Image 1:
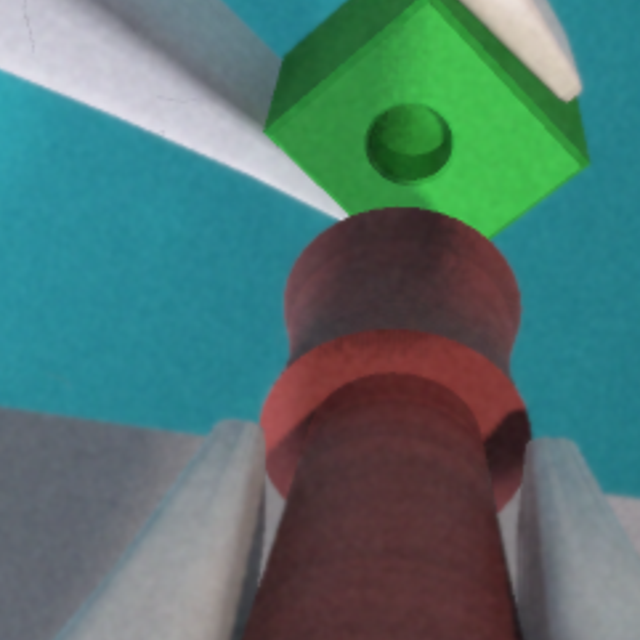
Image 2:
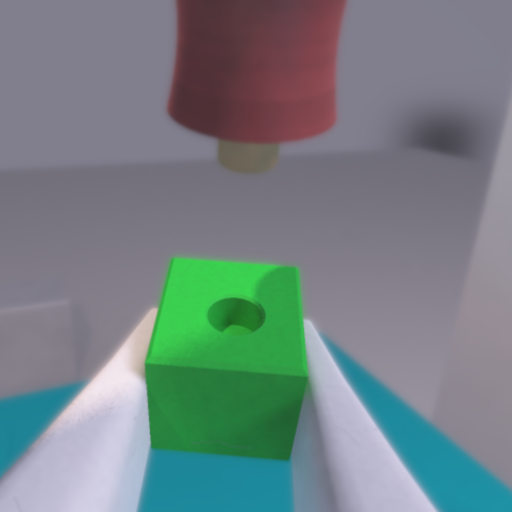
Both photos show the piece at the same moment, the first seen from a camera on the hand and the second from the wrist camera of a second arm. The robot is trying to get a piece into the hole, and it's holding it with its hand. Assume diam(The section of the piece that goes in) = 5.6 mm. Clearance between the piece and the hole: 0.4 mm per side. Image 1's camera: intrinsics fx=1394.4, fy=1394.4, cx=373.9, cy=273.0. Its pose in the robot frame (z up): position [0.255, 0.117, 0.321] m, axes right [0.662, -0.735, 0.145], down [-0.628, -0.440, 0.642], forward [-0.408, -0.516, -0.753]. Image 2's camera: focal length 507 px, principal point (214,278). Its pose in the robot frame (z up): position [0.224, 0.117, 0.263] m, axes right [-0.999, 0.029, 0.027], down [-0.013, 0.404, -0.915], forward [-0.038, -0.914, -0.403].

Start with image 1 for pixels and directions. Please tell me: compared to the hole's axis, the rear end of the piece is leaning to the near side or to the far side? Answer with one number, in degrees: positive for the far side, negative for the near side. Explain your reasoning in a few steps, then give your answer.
If it were straight, the piece would be seen about 31° from end-on
It's seen about 31° from end-on
Its rear end leans 31 - 31 = 0°
Answer: 0
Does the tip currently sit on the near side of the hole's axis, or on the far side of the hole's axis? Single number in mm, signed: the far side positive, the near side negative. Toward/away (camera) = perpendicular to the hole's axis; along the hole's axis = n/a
0.0
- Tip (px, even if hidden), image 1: (404,271)
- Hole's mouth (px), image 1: (410,144)
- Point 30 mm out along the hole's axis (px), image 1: (398,370)
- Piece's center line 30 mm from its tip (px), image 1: (386,607)
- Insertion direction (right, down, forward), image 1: [0.05, -0.51, 0.86]
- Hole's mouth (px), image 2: (235,313)
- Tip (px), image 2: (247,160)
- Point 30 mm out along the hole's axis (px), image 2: (257,27)
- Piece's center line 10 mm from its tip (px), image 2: (256,43)
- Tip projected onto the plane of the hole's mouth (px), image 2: (235,313)
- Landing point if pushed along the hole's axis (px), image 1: (410,144)
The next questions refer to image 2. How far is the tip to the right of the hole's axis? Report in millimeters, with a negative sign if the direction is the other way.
0.0
